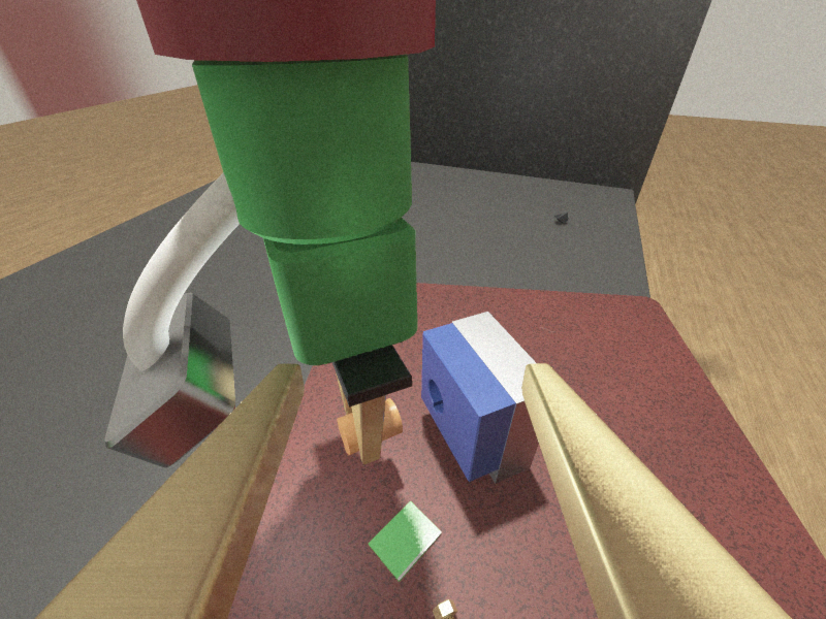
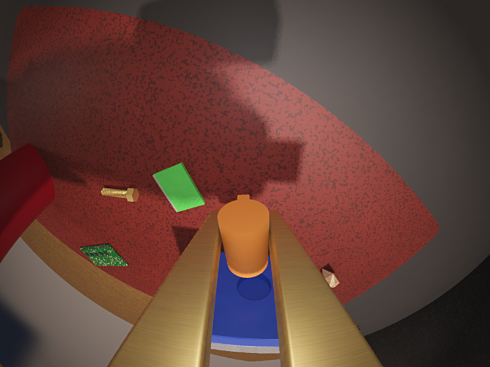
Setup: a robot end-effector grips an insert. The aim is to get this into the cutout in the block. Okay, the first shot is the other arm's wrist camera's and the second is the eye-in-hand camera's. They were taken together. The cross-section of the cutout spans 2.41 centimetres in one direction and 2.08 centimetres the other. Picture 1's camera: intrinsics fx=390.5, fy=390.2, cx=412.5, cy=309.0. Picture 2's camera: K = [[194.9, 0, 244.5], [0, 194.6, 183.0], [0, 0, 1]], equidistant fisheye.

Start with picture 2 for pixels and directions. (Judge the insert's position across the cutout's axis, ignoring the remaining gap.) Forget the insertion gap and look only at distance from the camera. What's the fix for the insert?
Move it away from the camera.

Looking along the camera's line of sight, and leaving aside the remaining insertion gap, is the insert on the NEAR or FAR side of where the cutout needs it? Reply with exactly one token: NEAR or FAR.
NEAR
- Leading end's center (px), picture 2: (247, 260)
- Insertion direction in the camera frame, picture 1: [0.92, -0.24, 0.31]

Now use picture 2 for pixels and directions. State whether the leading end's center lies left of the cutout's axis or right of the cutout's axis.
Left
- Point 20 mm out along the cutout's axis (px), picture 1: (405, 406)

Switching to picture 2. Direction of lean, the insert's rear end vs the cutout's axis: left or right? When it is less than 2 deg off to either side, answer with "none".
Left

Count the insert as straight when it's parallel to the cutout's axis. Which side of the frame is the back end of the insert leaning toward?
Left
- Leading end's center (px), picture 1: (395, 415)

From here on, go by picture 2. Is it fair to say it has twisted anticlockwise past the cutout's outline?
Yes
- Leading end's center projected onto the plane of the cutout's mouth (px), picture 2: (247, 286)
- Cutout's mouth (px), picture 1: (435, 396)
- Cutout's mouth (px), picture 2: (254, 284)
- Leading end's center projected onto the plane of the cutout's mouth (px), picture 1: (438, 400)
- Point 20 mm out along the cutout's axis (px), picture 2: (255, 267)

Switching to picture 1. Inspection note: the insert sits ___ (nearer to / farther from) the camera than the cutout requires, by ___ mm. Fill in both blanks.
Nearer to, 3.4 mm
